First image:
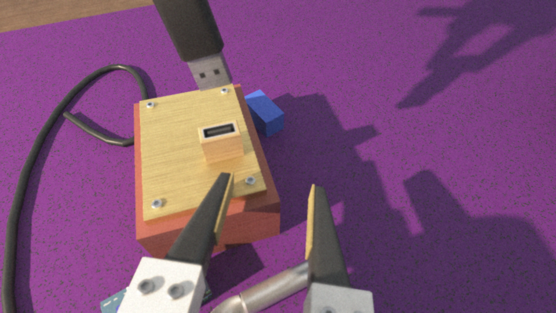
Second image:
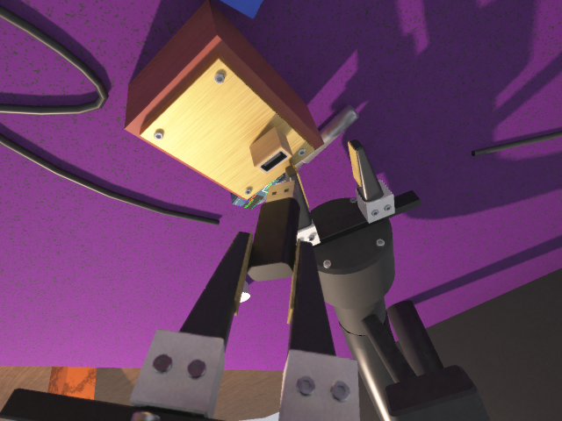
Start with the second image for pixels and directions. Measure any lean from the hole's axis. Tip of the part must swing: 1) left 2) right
1

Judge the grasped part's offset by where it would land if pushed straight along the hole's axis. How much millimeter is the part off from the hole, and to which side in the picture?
1.1 mm to the right

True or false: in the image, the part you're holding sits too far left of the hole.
False

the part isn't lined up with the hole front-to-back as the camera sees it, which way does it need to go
back, away from the camera

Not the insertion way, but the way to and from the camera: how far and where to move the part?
4.3 mm farther from the camera

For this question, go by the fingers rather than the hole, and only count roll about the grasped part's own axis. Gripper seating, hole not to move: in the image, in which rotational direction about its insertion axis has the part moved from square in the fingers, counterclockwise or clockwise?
Counterclockwise

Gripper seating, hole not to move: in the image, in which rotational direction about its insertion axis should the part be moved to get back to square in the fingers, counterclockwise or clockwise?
Clockwise

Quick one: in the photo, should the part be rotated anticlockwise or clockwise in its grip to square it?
It should be rotated clockwise in its grip.

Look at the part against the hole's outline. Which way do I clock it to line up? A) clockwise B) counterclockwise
B

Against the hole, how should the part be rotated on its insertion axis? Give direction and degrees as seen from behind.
Anticlockwise 16°

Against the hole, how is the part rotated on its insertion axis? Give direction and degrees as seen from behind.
Clockwise 16°

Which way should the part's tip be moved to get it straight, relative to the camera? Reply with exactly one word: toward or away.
toward

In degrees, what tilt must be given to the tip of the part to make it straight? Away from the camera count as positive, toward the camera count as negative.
-11°

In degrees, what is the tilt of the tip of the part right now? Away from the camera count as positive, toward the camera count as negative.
+11°
